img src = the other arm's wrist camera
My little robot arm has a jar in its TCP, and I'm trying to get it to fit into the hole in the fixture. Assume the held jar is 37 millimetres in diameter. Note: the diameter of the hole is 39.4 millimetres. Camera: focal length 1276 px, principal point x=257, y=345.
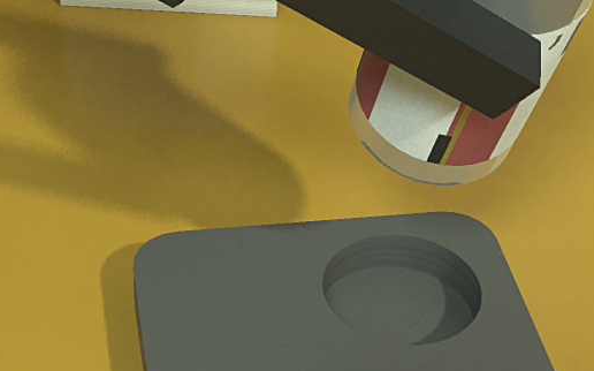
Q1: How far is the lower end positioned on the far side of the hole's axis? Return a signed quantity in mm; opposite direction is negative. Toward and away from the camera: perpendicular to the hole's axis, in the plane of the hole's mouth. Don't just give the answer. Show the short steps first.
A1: Lower end at x=429, y=119, hole at x=401, y=287
Gap along the axis ≈ 49.9 mm
Pushed straight in, it lands at x=401, y=285
Its miss has a component of 1.7 px further from the camera
Scale that way ≈ 2.76 px/mm
Offset = 1.7 / 2.76 = 0.6 mm
=> 0.6

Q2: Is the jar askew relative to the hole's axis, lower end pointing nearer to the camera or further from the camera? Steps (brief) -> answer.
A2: If it were straight, the jar would be seen about 55° from end-on
It's seen about 40° from end-on
Its tail end leans 55 - 40 = 15° nearer to the camera, so its lower end points further from the camera
=> further

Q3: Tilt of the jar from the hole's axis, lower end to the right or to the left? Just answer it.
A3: left

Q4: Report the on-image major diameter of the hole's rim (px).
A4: 160

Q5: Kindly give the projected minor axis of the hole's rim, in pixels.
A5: 108

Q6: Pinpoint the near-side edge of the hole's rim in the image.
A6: x=392, y=343

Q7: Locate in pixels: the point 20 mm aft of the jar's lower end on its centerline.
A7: x=455, y=60

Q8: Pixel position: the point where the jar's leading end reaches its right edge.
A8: x=501, y=138

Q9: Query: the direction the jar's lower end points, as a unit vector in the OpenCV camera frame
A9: [-0.15, 0.45, 0.88]

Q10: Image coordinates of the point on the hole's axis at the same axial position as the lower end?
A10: x=429, y=121
